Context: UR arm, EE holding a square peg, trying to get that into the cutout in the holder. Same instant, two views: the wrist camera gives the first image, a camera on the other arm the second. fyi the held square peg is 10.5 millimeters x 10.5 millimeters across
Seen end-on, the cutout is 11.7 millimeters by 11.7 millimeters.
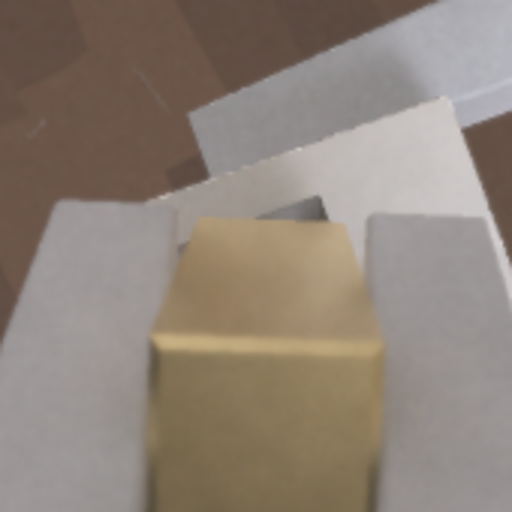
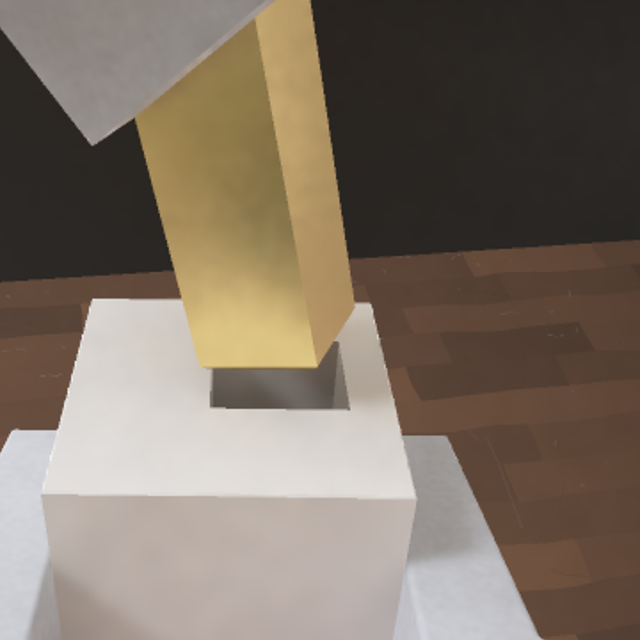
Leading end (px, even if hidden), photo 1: (269, 290)
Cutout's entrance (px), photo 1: (272, 293)
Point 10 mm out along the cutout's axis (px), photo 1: (269, 283)
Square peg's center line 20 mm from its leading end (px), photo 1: (267, 342)
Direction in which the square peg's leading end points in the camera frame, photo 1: [-0.03, -0.20, 0.98]
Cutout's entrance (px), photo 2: (277, 373)
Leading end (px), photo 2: (279, 342)
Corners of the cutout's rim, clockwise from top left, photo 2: (212, 339), (338, 341), (350, 410), (209, 408)
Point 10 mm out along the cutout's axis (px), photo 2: (282, 265)
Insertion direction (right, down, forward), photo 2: [-0.02, 0.77, 0.64]
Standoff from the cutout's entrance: 3 mm
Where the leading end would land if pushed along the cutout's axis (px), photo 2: (278, 372)
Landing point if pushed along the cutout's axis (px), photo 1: (270, 293)
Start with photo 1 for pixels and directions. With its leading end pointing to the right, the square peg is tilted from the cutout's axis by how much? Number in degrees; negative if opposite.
-1
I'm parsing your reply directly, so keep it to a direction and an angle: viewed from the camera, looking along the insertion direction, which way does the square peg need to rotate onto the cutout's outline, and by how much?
counterclockwise 22°
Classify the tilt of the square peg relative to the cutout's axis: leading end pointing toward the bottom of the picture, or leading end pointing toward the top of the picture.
Up
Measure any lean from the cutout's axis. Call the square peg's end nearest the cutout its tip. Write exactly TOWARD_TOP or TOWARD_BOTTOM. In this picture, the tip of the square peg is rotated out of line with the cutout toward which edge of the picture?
TOWARD_TOP
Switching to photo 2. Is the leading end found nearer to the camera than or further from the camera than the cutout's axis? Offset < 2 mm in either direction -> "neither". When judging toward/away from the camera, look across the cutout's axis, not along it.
neither
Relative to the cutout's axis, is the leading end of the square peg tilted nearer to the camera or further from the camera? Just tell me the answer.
Nearer
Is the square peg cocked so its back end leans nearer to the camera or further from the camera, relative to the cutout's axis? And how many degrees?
Further, 3°
